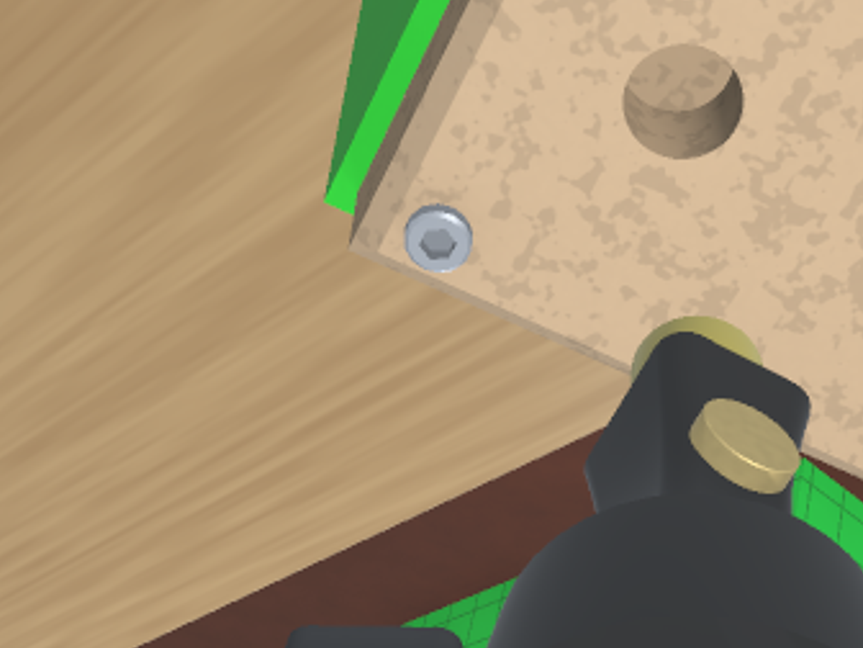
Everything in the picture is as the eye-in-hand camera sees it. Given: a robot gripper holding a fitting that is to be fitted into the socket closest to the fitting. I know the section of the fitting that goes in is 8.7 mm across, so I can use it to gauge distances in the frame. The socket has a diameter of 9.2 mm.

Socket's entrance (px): (683, 102)
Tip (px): (697, 372)
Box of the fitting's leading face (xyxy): [634, 316, 759, 427]
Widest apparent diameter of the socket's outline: 121 px
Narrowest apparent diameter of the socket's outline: 114 px
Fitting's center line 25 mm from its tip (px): (694, 590)
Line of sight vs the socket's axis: 24°
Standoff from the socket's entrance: 30.3 mm
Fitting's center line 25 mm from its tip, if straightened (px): (723, 610)
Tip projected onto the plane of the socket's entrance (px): (674, 165)

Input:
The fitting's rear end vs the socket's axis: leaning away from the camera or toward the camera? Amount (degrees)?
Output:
Toward, 4°

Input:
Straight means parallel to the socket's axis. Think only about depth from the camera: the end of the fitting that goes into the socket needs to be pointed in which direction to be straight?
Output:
Toward the camera

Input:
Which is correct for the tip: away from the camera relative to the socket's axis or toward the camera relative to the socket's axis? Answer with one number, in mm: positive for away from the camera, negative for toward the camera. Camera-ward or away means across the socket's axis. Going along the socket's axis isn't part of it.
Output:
5.0

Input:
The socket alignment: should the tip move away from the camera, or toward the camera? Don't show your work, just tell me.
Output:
Toward

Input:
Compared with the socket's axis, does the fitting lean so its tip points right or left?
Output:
Right
